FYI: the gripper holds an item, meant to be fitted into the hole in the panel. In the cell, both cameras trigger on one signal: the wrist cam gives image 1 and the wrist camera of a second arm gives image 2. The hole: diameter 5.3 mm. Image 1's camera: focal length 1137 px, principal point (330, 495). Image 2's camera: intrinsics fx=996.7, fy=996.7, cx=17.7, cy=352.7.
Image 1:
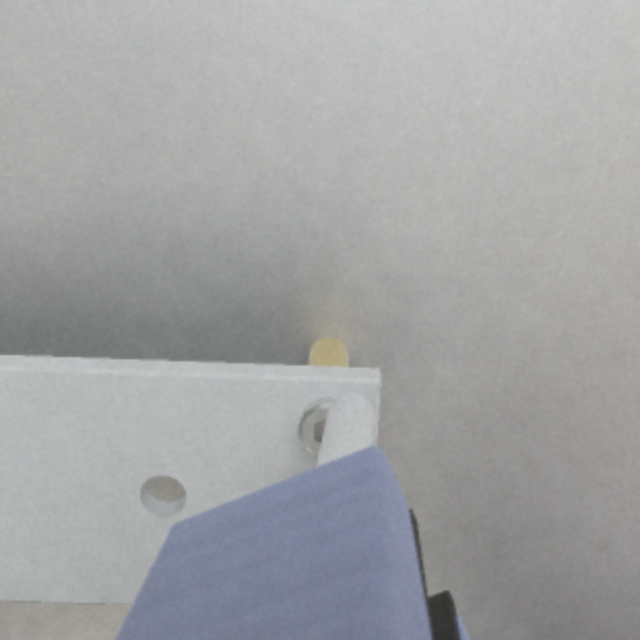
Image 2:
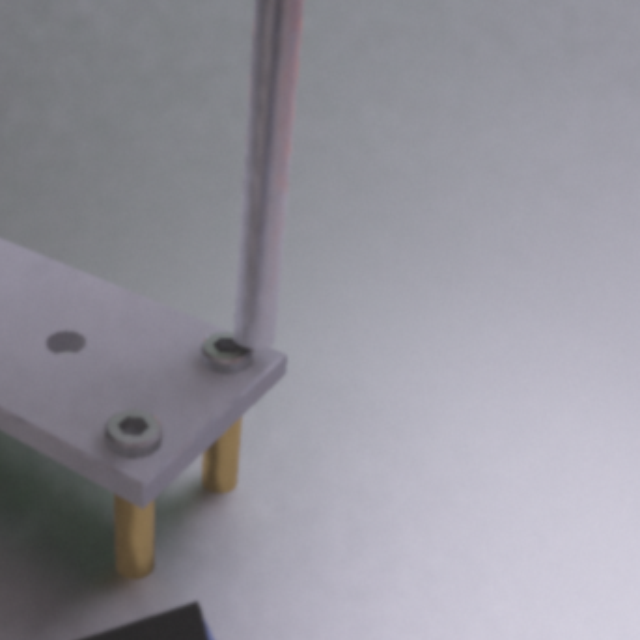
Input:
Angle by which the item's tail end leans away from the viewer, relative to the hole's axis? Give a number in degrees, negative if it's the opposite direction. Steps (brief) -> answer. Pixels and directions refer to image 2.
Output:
Tip at (254, 338)
30 mm back along its center line: (271, 99)
If it were straight, that would be at (271, 111)
The difference has a component of 14.5 px away from the viewer
At about 3.85 px/mm, that's 14.5 / 3.85 = 3.8 mm
Its tail end leans asin(3.8 / 30) = 7° that way, so its tip points toward the viewer
Answer: +7
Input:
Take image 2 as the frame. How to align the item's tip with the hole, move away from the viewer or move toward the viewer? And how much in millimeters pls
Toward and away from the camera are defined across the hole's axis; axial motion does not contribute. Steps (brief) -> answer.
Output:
Image 2: tip at (254, 338), hole at (65, 342)
Image 1: tip at (351, 416), hole at (163, 496)
Let g be the gap along the axis, d the offset away from image 2's camera, and s the offset to the right in image 2
s ≈ 23.9 mm
In image 2 it looks -1.0 mm out along the axis: 0.81 g + 0.59 d - 0.07 s = -1.0
In image 1 it looks -13.7 mm out along the axis: 0.48 g - 0.55 d - 0.69 s = -13.7
Solving: g = 2.8 mm, d = -2.7 mm
Answer: 2.7 mm away
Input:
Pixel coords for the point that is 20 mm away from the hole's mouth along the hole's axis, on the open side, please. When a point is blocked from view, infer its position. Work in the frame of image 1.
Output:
(136, 589)
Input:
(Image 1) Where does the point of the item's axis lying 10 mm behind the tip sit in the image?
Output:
(347, 445)
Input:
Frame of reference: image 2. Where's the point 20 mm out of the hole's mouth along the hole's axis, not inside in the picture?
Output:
(57, 208)
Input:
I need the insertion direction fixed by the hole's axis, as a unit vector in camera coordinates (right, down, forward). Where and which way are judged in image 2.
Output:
[0.08, 0.80, 0.60]
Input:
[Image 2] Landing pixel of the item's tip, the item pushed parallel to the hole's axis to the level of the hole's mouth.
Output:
(252, 356)
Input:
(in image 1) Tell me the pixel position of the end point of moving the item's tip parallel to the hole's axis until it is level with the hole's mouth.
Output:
(350, 406)
